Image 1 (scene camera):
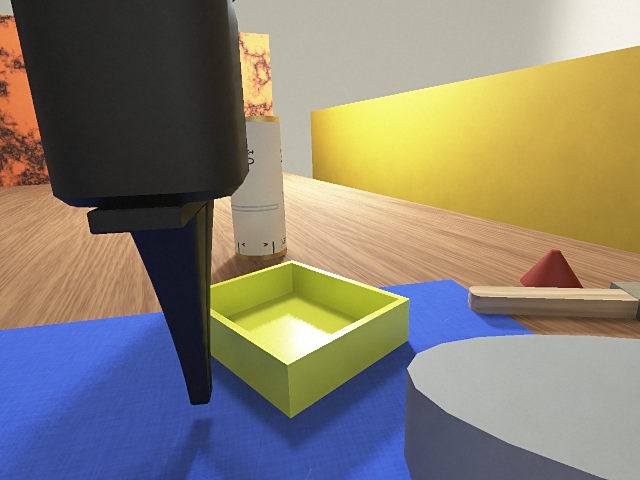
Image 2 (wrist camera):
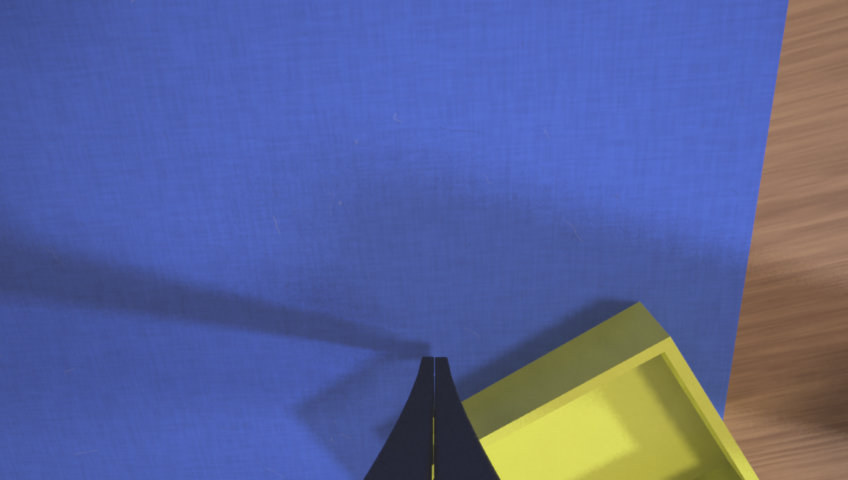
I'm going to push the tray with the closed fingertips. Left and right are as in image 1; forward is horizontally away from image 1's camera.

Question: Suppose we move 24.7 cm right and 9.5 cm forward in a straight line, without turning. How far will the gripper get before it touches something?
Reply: About 1.9 cm
